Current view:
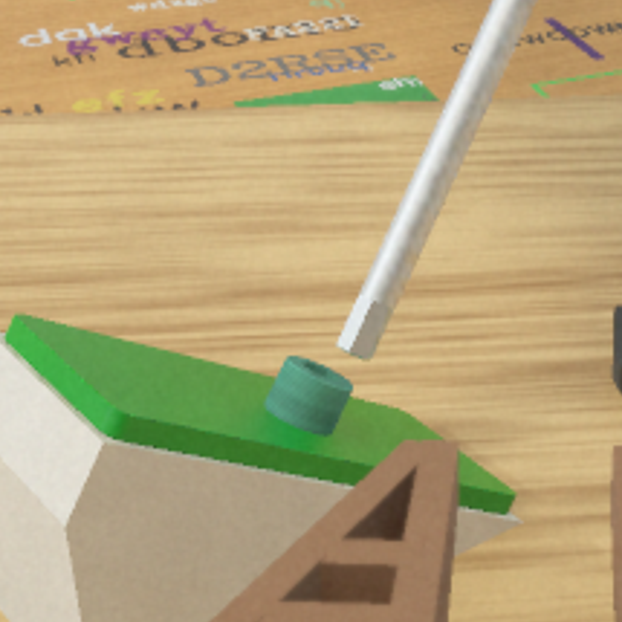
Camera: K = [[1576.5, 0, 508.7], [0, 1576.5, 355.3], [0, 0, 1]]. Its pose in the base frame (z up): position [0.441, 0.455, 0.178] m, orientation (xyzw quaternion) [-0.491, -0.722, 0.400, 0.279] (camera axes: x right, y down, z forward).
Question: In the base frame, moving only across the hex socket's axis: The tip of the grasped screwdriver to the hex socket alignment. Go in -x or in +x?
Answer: +x

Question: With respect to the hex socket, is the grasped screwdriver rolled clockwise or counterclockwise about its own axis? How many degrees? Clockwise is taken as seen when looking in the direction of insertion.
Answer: Hard to tell from this view: somewhere between 2 degrees clockwise and 32 degrees counterclockwise. A closer look or another angle would help.

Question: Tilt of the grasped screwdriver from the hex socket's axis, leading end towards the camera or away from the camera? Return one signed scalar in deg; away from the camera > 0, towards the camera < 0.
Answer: -3

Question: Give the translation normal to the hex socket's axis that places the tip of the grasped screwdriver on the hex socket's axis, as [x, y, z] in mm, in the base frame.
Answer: [4.0, -2.0, 2.9]

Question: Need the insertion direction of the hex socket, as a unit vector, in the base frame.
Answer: [0.48, -0.27, -0.83]

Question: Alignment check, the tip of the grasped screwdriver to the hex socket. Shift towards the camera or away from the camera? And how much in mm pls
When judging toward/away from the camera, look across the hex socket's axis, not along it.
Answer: Unclear from this view: probably between 7.0 mm towards and 4.0 mm away. I'd look again from closer, or from another side.

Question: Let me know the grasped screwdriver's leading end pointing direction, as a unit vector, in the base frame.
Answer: [0.53, -0.24, -0.82]
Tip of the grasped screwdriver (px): [353, 353]
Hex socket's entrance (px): [320, 371]
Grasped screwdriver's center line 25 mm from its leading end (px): [414, 220]
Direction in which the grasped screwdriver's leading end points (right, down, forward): [-0.42, 0.90, 0.08]
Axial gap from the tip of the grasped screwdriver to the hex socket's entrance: 4.3 mm
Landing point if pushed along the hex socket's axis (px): [342, 376]
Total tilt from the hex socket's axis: 3 degrees
